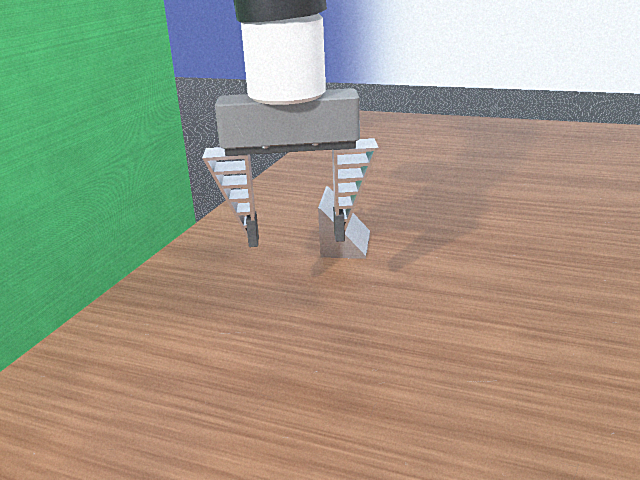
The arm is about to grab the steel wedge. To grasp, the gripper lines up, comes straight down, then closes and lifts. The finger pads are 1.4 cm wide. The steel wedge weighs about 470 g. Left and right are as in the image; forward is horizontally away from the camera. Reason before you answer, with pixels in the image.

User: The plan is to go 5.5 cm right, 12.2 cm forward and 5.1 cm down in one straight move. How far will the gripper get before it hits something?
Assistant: Path of the gripper's tip: (296, 239) to (361, 229)
Height above the table: 6.2 cm to 1.2 cm
After 11.3 cm, a finger hits the steel wedge at (319, 235).
Answer: About 11.3 cm
